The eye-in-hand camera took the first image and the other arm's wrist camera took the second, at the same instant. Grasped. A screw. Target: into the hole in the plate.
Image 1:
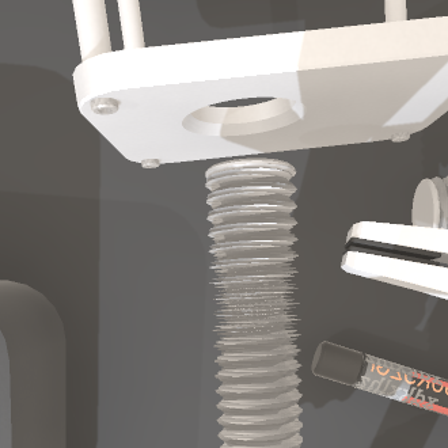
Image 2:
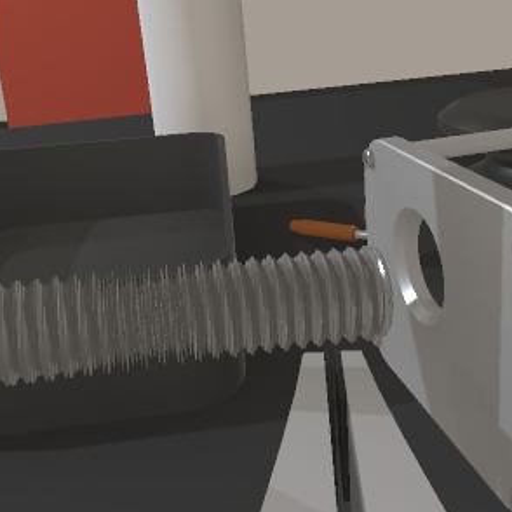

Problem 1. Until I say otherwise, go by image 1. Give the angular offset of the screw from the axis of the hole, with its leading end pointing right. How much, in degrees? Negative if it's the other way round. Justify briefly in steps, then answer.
Leading end at (250, 169)
50 mm back along its center line: (259, 398)
If it were straight, that would be at (272, 395)
The difference has a component of 13.6 px left
At about 4.3 px/mm, that's 13.6 / 4.3 = 3.2 mm
Its rear end leans asin(3.2 / 50) = 4° that way, so its leading end points right
Answer: +4
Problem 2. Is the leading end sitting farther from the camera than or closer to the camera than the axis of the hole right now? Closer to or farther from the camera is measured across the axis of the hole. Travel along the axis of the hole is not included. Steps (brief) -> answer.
Image 1: leading end at (250, 169), hole at (244, 118)
Image 2: leading end at (378, 291), hole at (416, 266)
Let g be the gap along the axis, d the offset away from image 1's camera, and s the offset to the right in image 1
s ≈ 0.2 mm
In image 1 it looks 9.8 mm out along the axis: 0.97 g + 0.26 d = 9.8
In image 2 it looks 3.6 mm across the axis (down is positive): 0.92 d + 0.39 s = 3.6
Solving: g = 9.1 mm, d = 3.8 mm
Answer: farther
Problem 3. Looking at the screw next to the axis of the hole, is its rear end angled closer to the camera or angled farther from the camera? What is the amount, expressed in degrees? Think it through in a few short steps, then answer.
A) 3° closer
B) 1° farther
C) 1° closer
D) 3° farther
Leading end at (250, 169)
50 mm back along its center line: (259, 398)
If it were straight, that would be at (272, 395)
The difference has a component of 2.9 px closer to the camera
At about 1.02 px/mm, that's 2.9 / 1.02 = 2.8 mm
Its rear end leans asin(2.8 / 50) = 3° that way, so its leading end points farther from the camera
Answer: A
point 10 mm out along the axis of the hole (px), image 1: (249, 170)
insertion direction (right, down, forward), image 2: [0.95, -0.14, 0.28]
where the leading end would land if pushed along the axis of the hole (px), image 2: (417, 283)
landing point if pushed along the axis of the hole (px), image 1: (245, 123)
